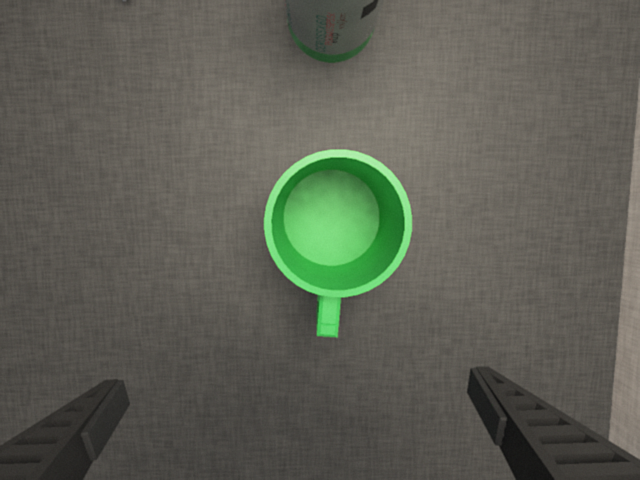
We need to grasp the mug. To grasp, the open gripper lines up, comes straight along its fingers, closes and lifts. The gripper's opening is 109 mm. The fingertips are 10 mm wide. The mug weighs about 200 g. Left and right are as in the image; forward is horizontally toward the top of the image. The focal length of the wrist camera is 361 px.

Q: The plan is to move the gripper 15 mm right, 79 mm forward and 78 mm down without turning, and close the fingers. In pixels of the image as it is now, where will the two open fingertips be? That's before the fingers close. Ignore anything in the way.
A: (226, 164) and (438, 158)

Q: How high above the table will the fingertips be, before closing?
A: 83 mm

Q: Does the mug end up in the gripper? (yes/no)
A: no

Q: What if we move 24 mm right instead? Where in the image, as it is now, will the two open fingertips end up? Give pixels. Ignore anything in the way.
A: (202, 390) and (541, 379)

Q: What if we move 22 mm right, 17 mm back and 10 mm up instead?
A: (187, 462) and (550, 449)

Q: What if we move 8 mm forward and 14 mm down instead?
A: (146, 349) and (452, 339)
